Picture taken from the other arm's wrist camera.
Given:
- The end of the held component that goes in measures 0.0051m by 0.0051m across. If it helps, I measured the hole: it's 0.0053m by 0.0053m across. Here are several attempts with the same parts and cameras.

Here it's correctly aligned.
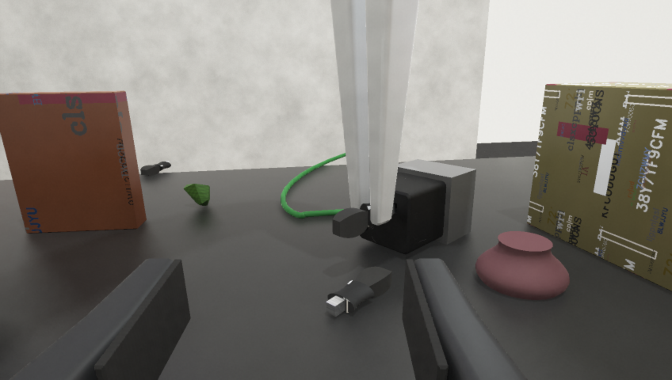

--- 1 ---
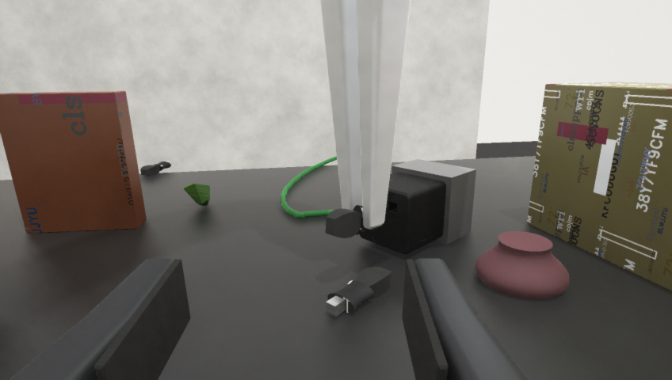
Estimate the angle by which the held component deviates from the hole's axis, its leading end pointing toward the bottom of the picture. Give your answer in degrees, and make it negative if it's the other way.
5

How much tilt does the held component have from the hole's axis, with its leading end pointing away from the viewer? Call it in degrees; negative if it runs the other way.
8

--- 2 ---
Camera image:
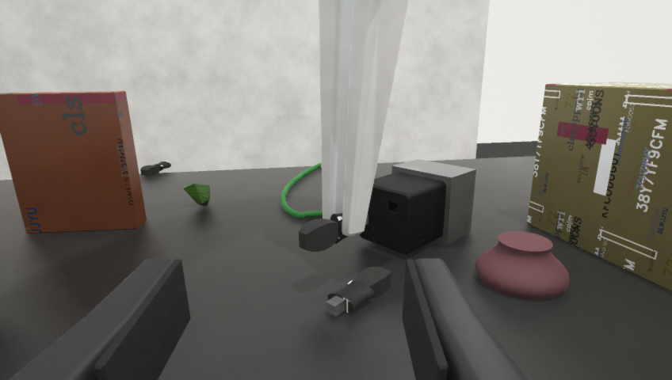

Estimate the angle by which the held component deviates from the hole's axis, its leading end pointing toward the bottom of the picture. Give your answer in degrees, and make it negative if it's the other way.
0

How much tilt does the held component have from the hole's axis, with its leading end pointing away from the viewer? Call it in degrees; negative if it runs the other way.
0
